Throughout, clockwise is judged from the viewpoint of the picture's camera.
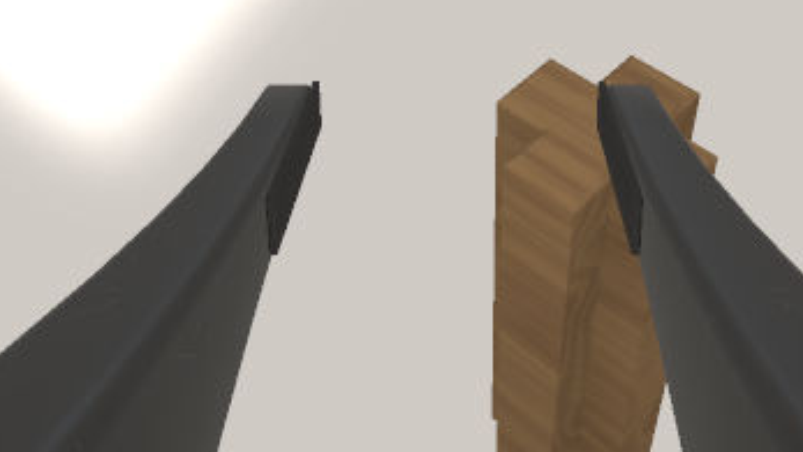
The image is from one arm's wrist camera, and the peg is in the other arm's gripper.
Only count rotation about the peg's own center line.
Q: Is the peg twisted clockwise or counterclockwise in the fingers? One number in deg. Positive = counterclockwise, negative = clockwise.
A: -16
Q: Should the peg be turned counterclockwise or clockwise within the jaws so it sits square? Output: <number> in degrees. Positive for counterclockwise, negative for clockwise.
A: 16
